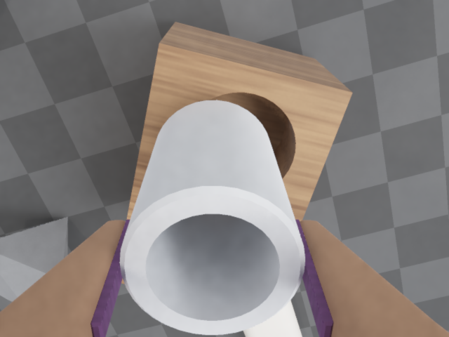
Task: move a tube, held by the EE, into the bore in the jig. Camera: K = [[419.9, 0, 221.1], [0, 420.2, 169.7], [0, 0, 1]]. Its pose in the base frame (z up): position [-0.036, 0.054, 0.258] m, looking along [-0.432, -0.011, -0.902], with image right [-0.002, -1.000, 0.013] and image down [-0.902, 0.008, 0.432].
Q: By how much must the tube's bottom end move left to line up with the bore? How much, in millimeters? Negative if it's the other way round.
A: -7.6

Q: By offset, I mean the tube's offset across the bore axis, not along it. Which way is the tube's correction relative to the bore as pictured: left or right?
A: Right

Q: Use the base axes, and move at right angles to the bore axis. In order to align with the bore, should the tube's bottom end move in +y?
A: No

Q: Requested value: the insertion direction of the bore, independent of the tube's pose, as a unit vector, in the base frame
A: [0.00, 0.00, -1.00]

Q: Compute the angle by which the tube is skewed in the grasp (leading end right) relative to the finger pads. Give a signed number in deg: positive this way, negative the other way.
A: 0

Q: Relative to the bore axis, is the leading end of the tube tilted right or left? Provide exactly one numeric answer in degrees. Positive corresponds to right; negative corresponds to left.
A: 0

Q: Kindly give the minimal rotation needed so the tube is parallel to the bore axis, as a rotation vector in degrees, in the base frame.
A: [0, 0, 0]

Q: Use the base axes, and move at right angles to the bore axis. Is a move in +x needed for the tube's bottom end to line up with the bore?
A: Yes
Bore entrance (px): (238, 148)
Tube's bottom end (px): (213, 156)
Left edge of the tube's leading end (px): (155, 160)
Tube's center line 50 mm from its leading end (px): (212, 266)
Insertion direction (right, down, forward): [-0.01, -0.43, 0.90]
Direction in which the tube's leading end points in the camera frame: [-0.02, -0.44, 0.90]
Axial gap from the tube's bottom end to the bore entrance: 4.5 mm
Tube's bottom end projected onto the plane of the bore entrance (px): (213, 150)
